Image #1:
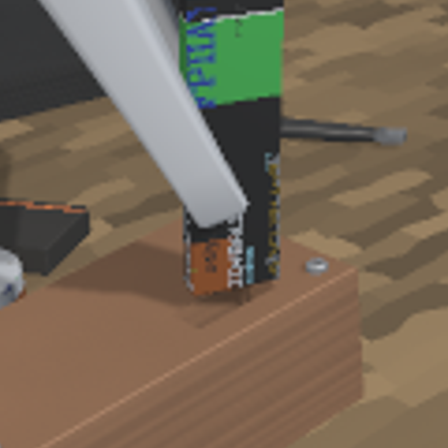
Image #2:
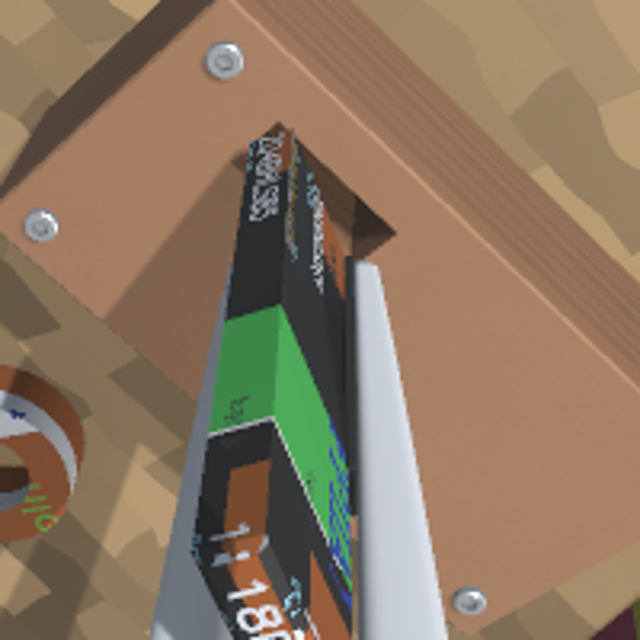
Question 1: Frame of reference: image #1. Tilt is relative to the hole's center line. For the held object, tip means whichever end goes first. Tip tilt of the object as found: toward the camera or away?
As found, the tip is tilted 4.2° away from the camera.
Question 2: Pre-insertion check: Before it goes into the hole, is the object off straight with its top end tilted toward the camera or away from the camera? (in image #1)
Its top end is tilted 4.2° toward the camera.
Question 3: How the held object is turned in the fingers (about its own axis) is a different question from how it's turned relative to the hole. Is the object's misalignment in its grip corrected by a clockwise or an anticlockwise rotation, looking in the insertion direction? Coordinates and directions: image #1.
Clockwise
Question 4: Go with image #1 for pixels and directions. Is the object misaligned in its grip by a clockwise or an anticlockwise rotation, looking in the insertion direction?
Anticlockwise
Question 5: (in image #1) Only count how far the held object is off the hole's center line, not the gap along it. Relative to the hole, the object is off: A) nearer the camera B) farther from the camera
B
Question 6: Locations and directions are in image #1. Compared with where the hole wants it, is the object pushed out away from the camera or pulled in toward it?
Pushed out
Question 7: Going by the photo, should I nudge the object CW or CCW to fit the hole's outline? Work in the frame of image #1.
Nudge it 24.1° CCW.
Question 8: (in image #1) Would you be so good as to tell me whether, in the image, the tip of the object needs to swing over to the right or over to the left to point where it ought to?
It needs to swing 3.9° over to the right.
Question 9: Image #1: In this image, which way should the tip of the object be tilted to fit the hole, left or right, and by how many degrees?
Right, 3.9 degrees
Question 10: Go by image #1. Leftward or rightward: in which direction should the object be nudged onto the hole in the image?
Leftward
